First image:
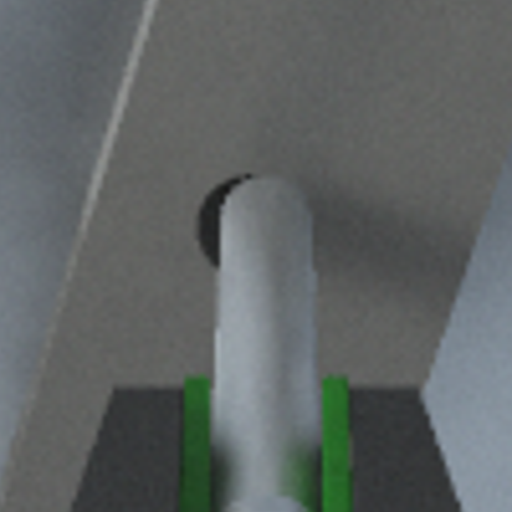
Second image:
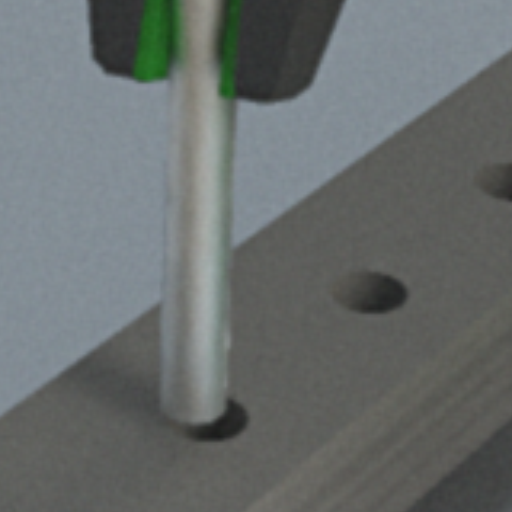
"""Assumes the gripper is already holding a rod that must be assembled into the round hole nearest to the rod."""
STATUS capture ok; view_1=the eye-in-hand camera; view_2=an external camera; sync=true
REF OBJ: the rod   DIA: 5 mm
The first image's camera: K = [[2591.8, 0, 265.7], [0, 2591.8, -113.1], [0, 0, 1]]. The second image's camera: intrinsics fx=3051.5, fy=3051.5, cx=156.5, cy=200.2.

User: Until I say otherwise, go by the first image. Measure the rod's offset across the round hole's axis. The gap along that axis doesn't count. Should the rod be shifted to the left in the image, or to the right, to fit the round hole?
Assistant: It should be shifted to the left.

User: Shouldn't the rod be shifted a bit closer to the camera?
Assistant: No

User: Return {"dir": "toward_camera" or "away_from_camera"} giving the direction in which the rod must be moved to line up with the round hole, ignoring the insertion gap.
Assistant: {"dir": "away_from_camera"}
